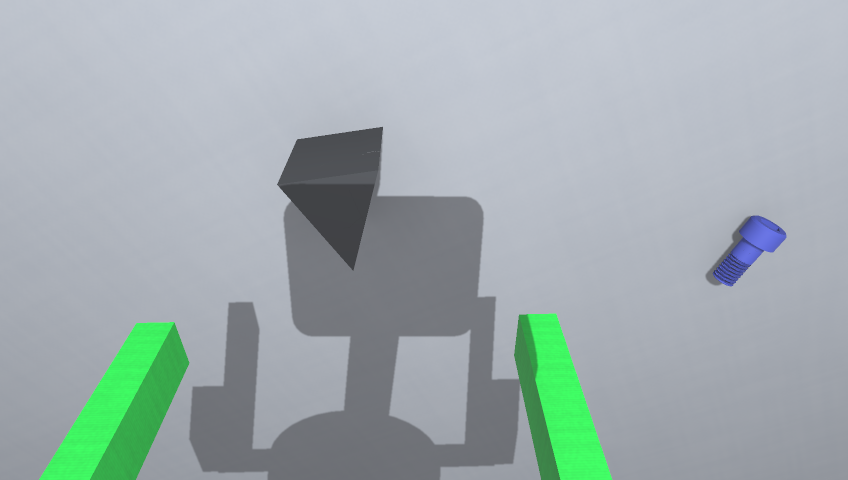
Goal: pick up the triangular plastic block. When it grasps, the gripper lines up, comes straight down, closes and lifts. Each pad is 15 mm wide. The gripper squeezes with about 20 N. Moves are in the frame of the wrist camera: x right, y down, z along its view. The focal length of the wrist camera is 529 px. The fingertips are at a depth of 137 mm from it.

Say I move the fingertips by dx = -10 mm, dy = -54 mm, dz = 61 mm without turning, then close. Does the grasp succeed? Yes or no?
Yes
